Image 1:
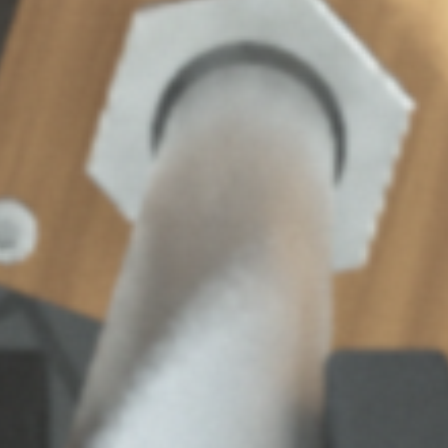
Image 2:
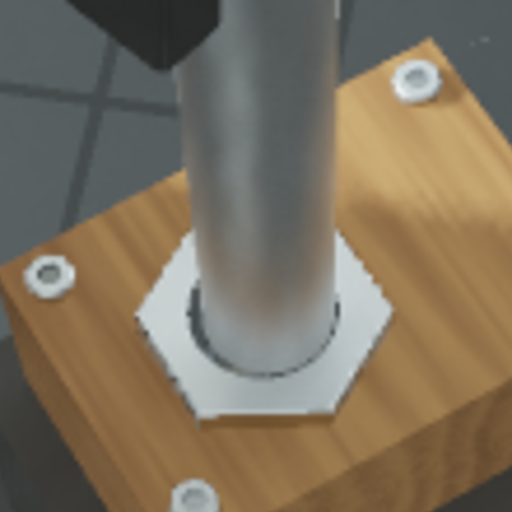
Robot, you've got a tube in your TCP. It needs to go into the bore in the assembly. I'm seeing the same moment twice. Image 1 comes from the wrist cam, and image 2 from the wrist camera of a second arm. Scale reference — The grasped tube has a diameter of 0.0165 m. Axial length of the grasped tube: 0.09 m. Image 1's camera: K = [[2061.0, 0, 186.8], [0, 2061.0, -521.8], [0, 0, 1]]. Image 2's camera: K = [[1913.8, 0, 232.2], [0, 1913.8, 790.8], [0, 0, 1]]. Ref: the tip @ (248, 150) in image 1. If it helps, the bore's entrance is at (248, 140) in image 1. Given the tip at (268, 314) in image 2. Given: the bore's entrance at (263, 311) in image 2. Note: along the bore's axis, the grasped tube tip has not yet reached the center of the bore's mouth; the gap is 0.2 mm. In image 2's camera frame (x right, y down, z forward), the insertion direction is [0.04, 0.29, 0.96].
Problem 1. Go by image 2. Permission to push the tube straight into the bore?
Yes. It's lined up and straight, so slide it straight in.
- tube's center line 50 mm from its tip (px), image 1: (216, 350)
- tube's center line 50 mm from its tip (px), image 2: (255, 49)
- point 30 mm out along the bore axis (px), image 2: (255, 166)
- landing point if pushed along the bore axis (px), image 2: (268, 315)
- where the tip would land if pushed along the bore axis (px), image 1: (248, 149)
